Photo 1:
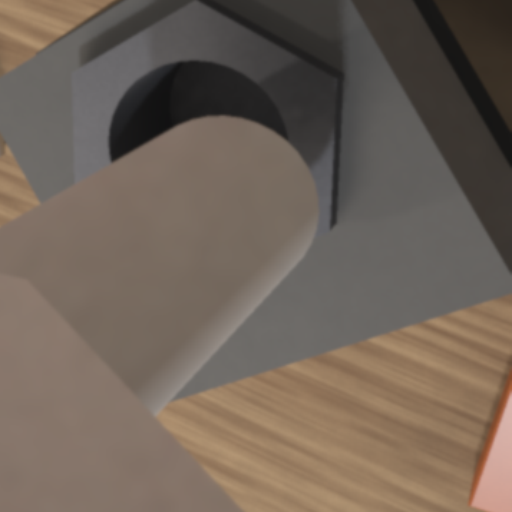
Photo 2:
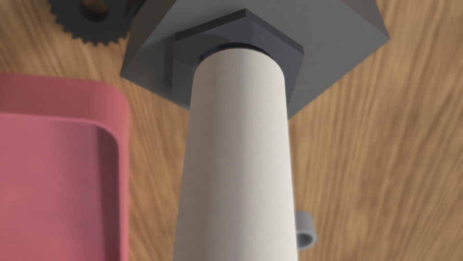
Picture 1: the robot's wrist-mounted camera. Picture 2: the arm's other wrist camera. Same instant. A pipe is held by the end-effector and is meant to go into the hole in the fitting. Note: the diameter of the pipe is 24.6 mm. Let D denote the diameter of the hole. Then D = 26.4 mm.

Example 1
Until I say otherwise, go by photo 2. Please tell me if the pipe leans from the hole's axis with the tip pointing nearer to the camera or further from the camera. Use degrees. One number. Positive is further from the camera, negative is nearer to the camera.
-1

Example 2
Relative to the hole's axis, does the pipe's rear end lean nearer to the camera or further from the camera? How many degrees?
1° further

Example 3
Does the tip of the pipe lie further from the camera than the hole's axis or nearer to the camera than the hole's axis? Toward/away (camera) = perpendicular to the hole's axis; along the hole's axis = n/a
Nearer

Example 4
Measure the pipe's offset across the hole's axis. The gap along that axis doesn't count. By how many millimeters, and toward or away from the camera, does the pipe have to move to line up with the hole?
8.9 mm away from the camera.

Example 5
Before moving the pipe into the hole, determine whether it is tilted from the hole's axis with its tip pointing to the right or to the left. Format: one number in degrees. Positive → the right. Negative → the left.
2

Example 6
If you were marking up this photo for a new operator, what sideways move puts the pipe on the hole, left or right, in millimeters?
Left, 1.0 mm

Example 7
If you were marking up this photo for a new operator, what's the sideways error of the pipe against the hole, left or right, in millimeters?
Right, 1.0 mm
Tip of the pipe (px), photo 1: (221, 204)
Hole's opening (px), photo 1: (194, 148)
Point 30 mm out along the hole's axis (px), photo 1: (116, 206)
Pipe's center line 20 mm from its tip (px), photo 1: (169, 245)
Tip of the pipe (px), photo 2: (238, 84)
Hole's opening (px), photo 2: (235, 77)
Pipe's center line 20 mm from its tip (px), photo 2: (237, 142)
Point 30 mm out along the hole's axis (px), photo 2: (236, 155)
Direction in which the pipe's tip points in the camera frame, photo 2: [0.03, -0.76, 0.64]
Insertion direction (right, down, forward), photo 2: [-0.01, -0.75, 0.66]
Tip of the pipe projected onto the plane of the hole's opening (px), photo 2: (238, 54)
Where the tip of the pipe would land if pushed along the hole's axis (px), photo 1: (249, 179)

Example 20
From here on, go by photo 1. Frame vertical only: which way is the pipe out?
Toward the bottom

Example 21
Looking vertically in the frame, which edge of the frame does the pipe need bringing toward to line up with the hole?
The top edge
